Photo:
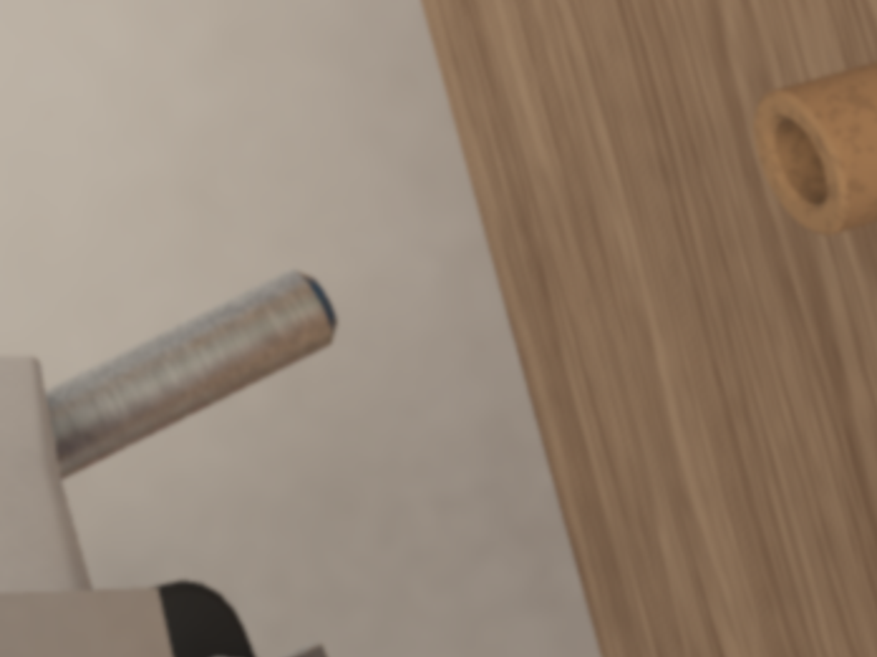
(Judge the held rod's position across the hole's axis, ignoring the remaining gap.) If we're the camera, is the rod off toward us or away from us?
toward us
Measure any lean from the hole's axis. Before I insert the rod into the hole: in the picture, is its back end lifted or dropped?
Dropped
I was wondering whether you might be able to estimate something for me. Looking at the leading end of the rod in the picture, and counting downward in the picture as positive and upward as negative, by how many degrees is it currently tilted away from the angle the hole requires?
-10°
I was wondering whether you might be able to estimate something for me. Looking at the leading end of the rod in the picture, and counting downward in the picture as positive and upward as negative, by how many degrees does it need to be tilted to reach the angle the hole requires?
+10°
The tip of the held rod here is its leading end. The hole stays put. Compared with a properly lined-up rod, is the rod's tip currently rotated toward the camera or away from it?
The tip is rotated 3° away from the camera.
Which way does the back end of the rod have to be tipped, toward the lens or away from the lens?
Away from the lens
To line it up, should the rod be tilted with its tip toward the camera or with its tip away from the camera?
Tilt it 3° with its tip toward the camera.
